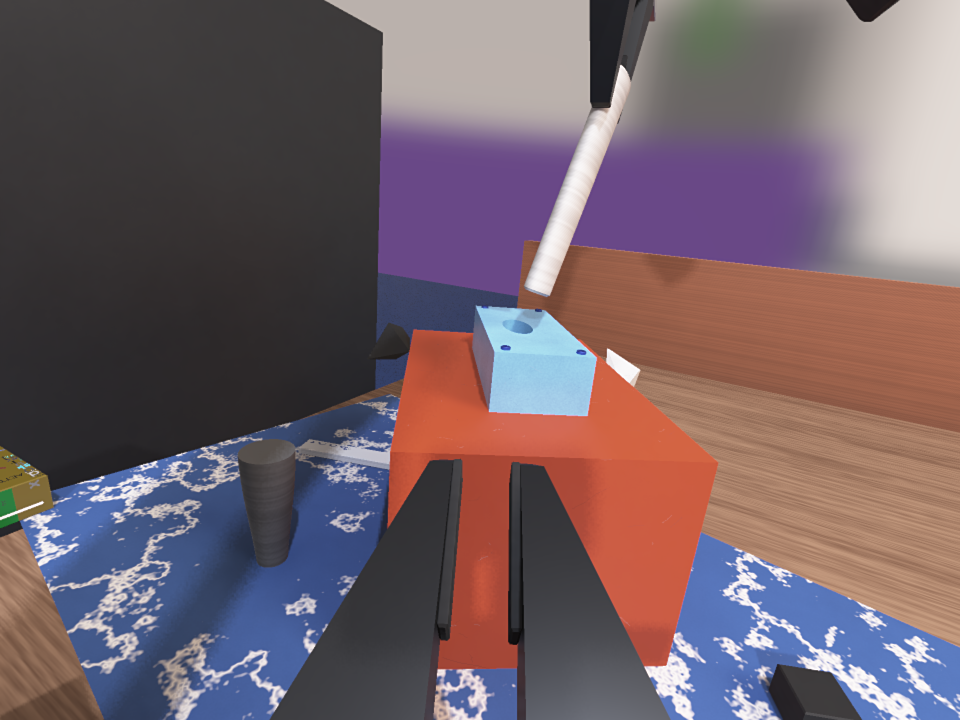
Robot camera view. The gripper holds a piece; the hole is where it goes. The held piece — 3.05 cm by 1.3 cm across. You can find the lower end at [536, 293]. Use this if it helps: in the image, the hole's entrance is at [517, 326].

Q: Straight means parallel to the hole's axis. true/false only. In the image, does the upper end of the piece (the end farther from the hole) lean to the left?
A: false

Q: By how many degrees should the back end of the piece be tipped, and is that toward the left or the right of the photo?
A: 14.6°, toward the left.

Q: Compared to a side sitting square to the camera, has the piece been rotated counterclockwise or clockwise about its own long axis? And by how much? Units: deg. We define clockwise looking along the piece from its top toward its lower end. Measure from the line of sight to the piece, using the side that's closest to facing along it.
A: clockwise, 11.9°

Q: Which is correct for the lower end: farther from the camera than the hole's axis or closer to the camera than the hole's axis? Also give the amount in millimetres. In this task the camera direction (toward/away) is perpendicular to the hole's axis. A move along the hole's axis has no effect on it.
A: Unclear from this view: probably between 12.0 mm closer and 1.0 mm closer. I'd look again from closer, or from another side.

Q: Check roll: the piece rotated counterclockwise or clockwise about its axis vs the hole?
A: clockwise

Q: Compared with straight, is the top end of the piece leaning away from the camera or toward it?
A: Away

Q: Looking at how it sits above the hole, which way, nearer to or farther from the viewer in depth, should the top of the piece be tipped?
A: Toward the viewer

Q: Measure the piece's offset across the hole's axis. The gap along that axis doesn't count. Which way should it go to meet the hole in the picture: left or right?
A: Left
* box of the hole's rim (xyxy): [502, 319, 532, 333]
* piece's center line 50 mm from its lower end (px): [573, 197]
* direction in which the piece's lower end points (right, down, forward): [-0.34, 0.92, 0.18]
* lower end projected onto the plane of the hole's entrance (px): [531, 330]
